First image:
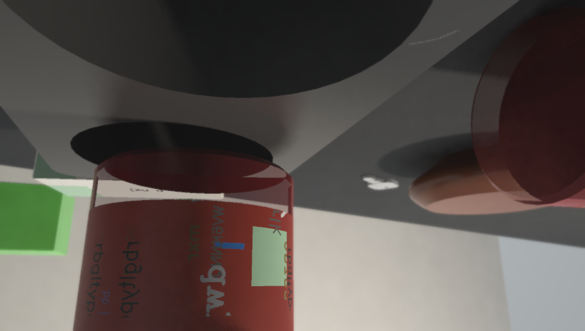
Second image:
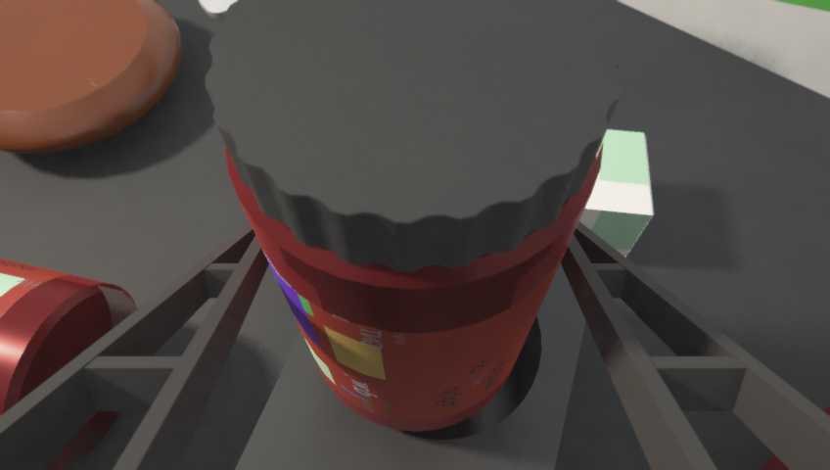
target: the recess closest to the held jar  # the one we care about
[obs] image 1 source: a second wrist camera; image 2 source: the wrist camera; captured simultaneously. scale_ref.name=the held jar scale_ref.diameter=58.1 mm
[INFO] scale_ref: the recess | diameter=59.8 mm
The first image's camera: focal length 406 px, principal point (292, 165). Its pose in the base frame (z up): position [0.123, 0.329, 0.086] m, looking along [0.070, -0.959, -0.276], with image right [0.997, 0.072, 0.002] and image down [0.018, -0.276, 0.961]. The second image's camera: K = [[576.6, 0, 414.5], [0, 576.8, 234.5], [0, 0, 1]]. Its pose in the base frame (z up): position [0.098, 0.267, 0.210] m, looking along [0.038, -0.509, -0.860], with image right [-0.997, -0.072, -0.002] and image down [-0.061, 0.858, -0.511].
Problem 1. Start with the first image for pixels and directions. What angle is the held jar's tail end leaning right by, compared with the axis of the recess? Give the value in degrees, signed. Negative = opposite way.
0

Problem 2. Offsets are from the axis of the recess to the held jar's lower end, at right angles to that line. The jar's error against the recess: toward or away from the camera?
Toward

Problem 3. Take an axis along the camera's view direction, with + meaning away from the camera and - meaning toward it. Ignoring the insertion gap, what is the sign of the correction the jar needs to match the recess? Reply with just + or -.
+

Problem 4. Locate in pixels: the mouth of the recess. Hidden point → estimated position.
(177, 157)

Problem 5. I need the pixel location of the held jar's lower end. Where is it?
(199, 175)

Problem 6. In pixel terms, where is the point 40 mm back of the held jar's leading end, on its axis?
(190, 312)

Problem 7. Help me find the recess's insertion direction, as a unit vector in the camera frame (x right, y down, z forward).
[0.00, -0.96, 0.28]

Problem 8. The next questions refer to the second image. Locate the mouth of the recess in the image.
(439, 334)

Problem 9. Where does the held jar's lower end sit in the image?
(415, 328)

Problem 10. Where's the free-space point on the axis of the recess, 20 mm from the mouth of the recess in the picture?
(442, 307)

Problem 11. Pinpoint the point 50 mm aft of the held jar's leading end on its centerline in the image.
(415, 240)

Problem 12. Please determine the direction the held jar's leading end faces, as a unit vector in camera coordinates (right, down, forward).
[0.00, 0.51, 0.86]

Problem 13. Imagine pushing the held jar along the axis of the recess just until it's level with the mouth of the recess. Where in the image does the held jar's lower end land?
(415, 335)

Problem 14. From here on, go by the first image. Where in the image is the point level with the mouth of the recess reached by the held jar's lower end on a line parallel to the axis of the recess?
(200, 157)
